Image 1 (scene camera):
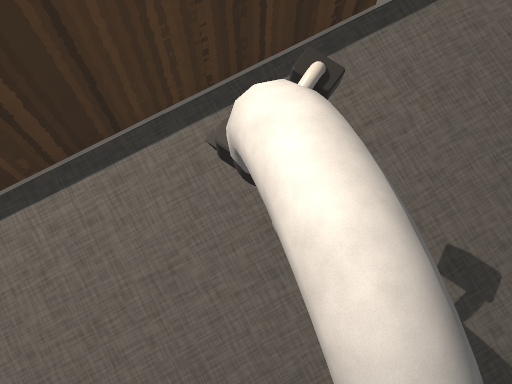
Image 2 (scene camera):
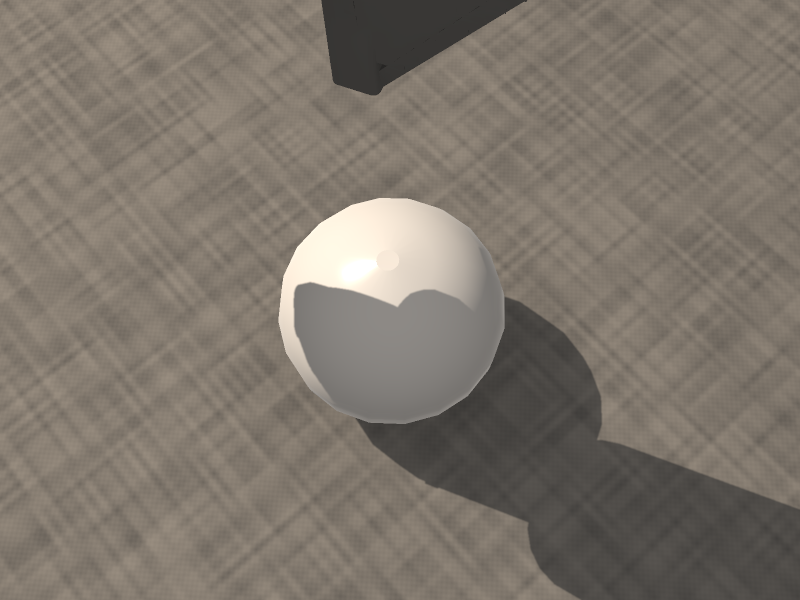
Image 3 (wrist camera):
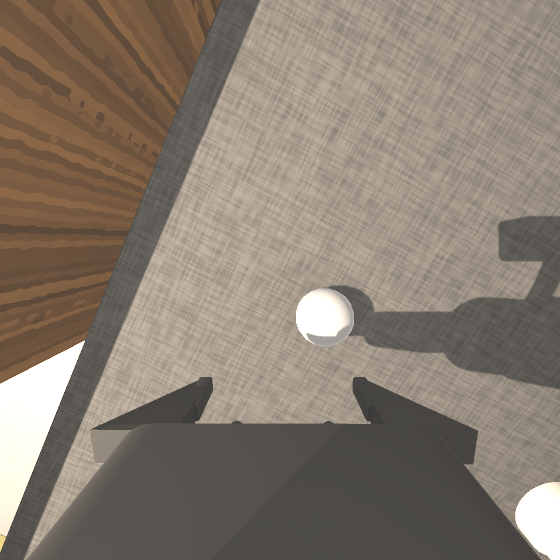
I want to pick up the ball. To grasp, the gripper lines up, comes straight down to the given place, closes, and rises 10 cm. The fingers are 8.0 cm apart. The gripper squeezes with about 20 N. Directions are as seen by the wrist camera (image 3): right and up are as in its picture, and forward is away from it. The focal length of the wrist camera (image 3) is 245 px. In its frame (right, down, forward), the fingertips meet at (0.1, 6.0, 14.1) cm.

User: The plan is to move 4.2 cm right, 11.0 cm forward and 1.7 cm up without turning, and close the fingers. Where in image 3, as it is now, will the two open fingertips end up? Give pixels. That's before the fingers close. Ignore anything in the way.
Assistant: (283, 321) and (362, 321)

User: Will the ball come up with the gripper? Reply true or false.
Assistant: true
